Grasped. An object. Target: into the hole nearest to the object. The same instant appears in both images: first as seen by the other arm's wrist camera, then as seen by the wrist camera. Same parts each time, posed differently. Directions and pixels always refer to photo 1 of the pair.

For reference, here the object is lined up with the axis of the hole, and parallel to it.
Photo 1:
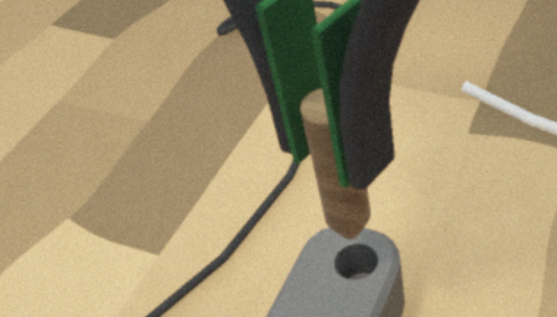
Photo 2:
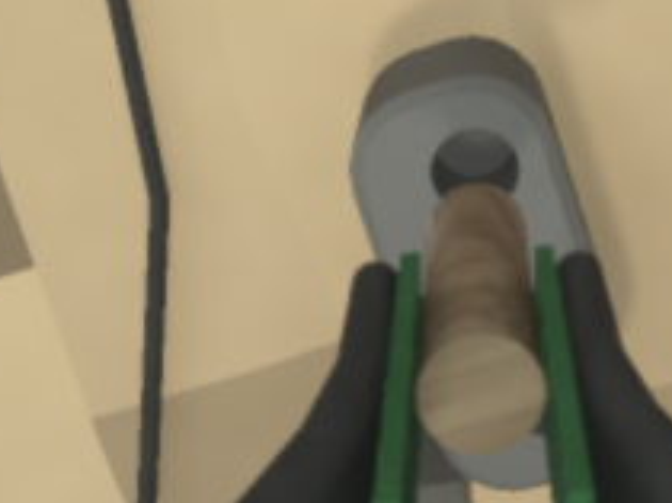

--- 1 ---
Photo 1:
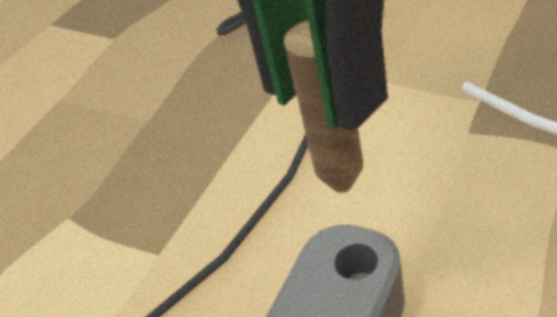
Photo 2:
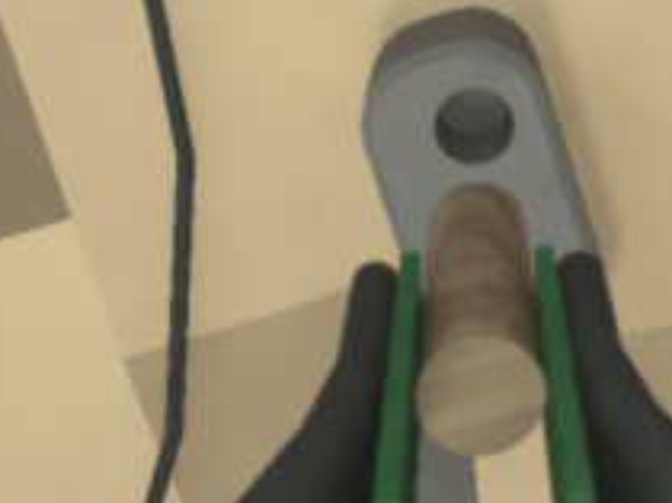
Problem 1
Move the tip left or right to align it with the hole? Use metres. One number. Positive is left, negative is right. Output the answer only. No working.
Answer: 0.0000
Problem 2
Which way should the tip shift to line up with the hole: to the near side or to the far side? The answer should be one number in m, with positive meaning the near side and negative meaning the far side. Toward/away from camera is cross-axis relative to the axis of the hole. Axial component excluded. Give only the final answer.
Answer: 0.0001
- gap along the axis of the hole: 0.0298 m
